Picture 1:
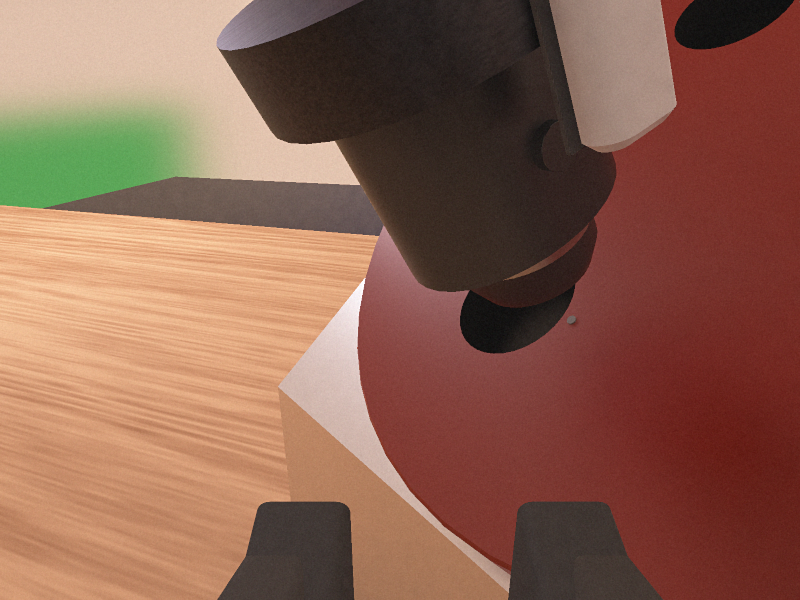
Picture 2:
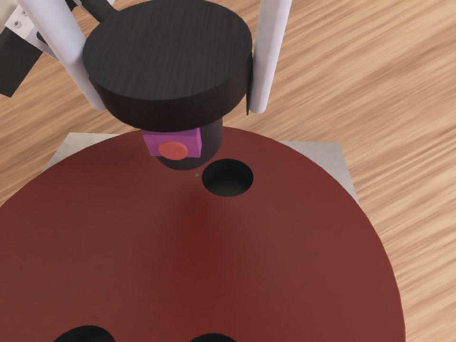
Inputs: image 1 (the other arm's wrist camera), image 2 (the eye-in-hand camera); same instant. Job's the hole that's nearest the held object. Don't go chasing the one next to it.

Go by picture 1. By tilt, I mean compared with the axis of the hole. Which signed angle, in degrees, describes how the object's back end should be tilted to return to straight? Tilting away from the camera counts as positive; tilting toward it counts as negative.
-4°
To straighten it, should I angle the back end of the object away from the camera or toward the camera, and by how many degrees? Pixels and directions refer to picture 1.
Toward the camera, 4 degrees
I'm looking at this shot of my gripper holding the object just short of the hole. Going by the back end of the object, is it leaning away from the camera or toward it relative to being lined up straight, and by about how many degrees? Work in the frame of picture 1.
Away from the camera, 4°
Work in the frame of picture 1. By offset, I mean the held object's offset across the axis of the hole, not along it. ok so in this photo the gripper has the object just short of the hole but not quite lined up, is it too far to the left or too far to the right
too far to the right
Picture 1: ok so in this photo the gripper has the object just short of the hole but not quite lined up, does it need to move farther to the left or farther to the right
farther to the left
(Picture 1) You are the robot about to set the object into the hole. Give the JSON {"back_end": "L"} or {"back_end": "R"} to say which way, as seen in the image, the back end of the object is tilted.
{"back_end": "R"}
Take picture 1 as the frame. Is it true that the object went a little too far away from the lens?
No
